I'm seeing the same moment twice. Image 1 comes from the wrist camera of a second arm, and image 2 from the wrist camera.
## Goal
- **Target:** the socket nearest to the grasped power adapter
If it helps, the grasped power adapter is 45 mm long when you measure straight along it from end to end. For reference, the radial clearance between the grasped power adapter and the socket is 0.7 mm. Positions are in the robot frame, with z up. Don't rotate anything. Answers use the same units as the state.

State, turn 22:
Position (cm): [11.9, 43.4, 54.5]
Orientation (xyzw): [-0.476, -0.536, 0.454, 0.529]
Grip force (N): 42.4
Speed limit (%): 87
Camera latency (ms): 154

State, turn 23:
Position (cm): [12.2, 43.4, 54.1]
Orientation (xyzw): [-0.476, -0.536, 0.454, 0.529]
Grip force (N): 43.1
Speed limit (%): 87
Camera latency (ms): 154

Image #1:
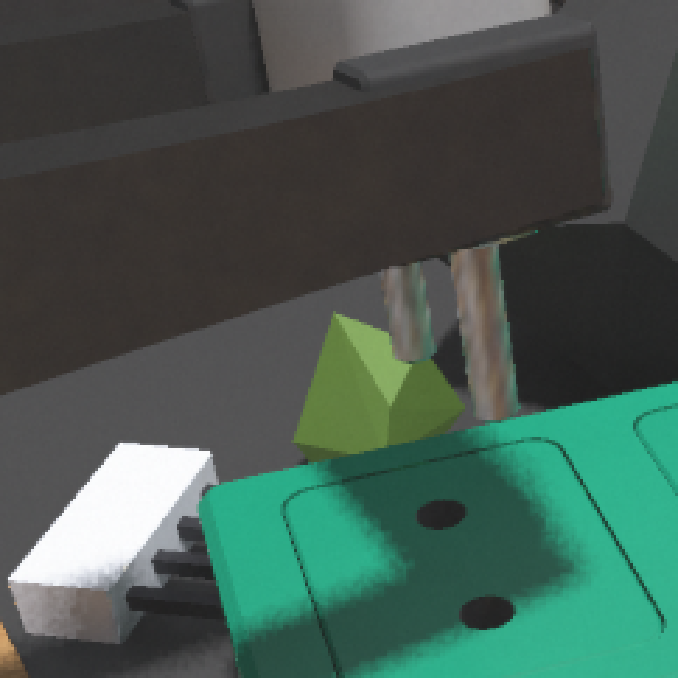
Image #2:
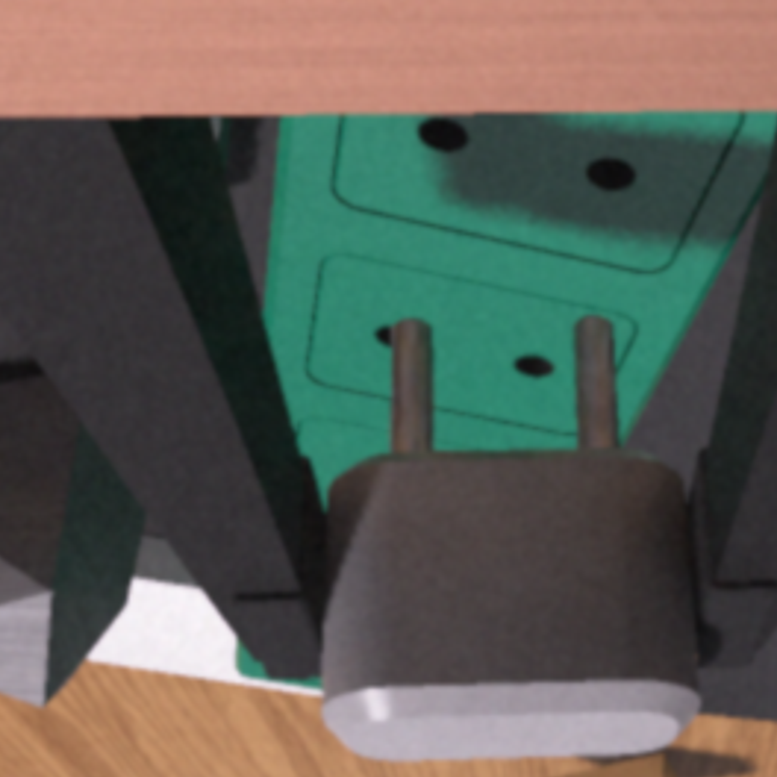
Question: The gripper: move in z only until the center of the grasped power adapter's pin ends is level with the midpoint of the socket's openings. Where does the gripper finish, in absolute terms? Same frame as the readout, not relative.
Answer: [12.2, 43.4, 52.0]
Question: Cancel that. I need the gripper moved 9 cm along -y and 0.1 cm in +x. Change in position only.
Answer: [0.1, -9.0, 0.0]
